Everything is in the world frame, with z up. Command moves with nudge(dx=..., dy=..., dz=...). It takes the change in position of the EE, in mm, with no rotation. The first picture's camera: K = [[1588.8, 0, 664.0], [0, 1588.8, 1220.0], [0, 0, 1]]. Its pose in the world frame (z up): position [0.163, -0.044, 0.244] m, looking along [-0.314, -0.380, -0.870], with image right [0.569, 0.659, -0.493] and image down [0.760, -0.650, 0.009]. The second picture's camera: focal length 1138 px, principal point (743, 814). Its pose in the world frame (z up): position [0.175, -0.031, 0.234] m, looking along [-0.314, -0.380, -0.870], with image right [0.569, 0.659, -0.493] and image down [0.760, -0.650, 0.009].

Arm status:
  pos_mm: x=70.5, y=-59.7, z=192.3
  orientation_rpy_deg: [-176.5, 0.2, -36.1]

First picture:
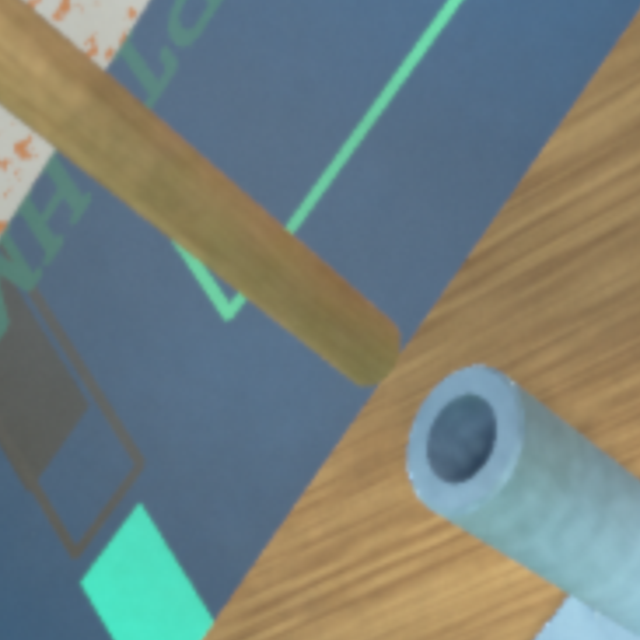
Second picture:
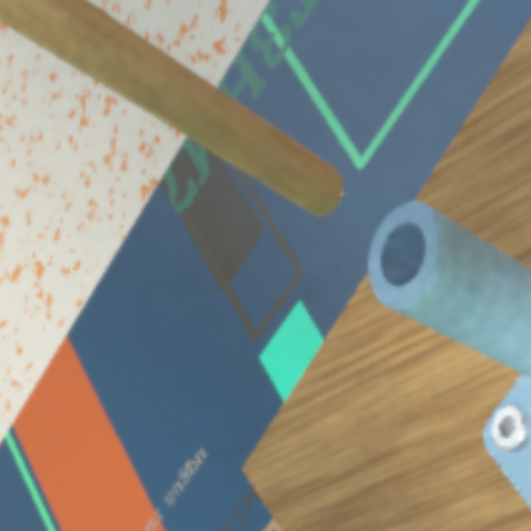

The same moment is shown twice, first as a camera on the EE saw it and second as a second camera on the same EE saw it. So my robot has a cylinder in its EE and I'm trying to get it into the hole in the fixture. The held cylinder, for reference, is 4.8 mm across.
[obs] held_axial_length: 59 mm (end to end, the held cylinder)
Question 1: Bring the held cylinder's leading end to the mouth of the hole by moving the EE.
nudge(dx=2.0, dy=-1.0, dz=-9.3)
